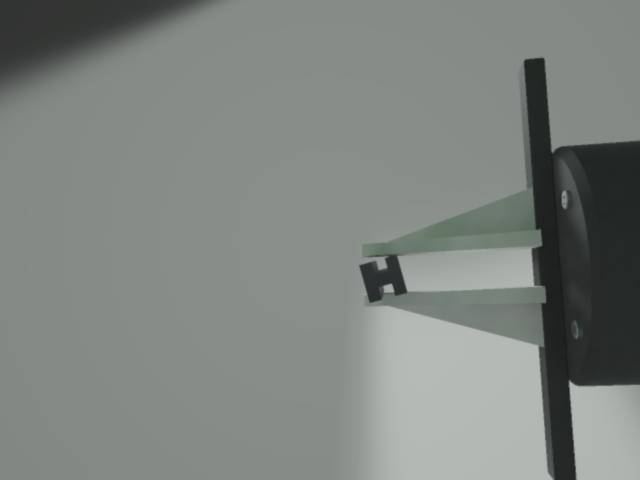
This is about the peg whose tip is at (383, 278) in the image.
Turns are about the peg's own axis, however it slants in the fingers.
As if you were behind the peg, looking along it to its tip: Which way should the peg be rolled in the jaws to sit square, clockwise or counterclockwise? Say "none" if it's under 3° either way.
counterclockwise

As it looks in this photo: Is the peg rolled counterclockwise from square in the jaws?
yes

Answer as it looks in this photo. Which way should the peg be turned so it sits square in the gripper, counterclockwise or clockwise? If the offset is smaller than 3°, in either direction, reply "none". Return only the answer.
clockwise

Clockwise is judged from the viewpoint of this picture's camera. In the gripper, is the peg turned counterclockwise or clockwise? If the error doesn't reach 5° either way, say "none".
counterclockwise
